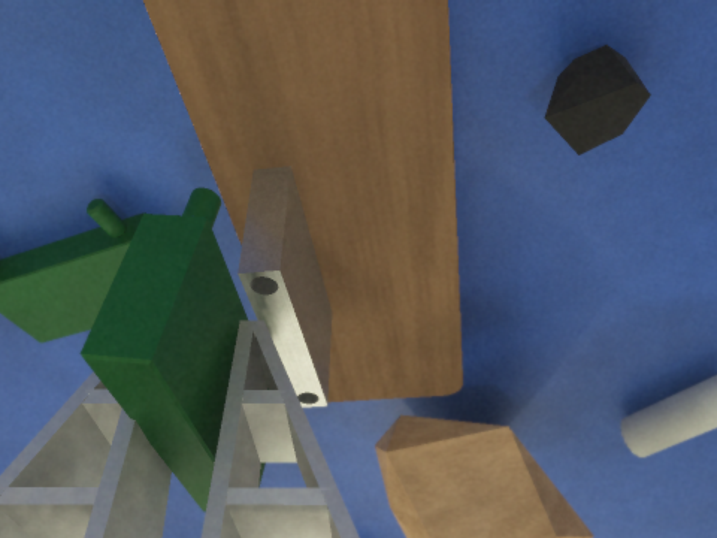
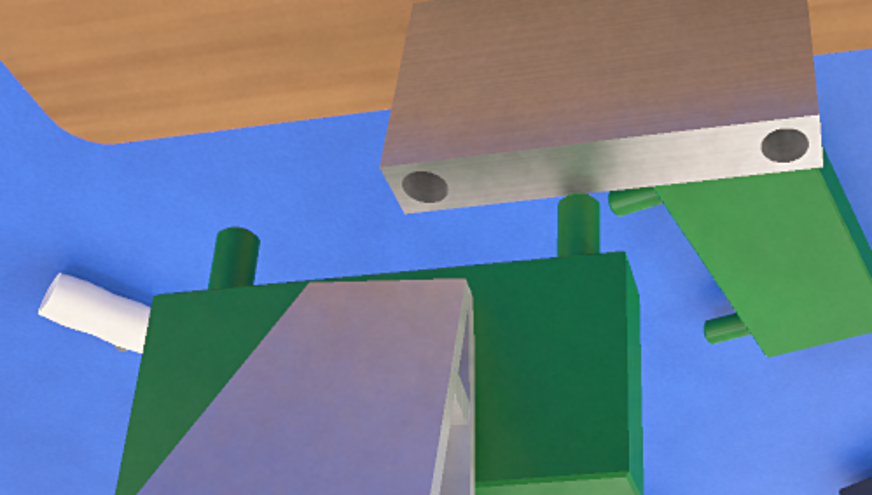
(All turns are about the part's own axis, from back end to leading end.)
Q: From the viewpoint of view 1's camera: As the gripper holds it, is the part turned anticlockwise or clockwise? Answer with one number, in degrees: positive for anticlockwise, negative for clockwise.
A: 5

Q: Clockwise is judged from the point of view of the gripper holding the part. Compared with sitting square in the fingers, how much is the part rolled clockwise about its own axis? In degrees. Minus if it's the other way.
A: -5
